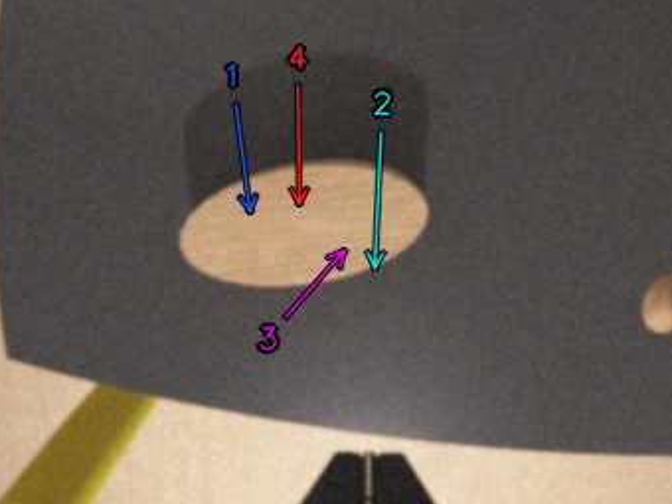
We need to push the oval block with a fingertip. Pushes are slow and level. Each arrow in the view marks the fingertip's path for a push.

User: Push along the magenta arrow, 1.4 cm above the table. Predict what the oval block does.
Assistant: It slides, and turns counterclockwise by about 15° (seen from above).
